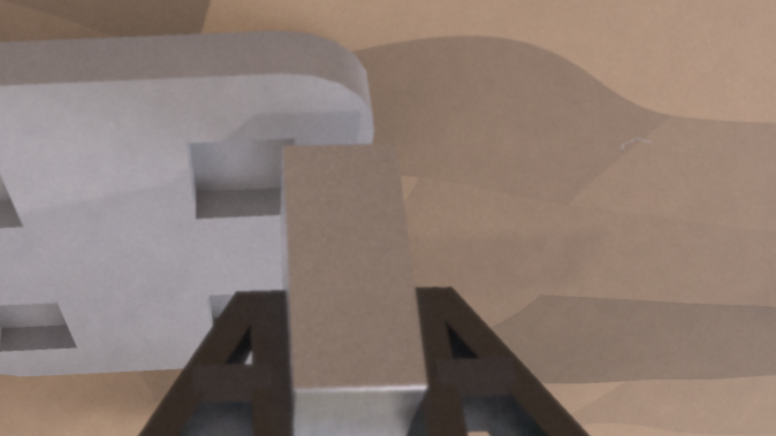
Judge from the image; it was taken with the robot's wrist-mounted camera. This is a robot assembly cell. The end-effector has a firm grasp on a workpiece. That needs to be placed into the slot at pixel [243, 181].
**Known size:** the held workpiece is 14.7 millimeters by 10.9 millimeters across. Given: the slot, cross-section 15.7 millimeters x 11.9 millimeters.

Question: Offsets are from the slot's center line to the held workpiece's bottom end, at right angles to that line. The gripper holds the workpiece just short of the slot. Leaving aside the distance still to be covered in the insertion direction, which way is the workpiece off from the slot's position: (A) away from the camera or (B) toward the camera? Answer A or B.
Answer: B
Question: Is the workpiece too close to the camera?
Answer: Yes.
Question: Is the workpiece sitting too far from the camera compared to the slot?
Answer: No
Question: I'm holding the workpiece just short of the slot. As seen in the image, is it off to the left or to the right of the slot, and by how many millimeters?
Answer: To the right, 9.7 mm
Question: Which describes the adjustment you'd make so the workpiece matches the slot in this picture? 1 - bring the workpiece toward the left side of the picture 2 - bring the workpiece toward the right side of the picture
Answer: 1
